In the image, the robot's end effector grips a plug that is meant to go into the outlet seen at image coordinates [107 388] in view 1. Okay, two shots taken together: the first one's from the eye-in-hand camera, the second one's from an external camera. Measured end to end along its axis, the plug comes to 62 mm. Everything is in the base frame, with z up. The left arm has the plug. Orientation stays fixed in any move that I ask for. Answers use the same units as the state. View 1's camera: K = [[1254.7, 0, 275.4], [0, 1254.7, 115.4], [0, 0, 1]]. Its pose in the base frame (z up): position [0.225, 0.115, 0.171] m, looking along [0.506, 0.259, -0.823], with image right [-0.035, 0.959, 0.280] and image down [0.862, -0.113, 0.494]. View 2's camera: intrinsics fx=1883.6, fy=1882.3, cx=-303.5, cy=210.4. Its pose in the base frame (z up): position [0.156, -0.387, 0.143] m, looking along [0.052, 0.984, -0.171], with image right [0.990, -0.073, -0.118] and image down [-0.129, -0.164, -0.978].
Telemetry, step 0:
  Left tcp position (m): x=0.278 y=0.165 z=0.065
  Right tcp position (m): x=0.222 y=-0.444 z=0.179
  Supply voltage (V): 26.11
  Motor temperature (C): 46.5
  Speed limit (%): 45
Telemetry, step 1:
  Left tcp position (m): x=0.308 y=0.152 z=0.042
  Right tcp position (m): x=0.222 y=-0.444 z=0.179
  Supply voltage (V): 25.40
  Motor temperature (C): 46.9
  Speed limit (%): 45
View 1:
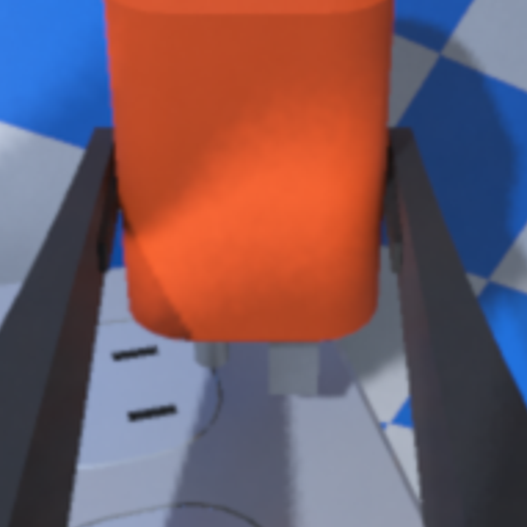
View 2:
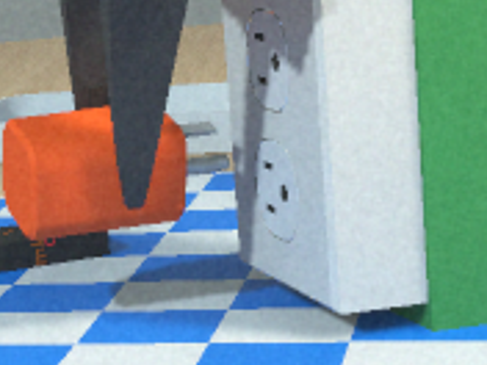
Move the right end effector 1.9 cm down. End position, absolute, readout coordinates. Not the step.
x=0.222 y=-0.444 z=0.160
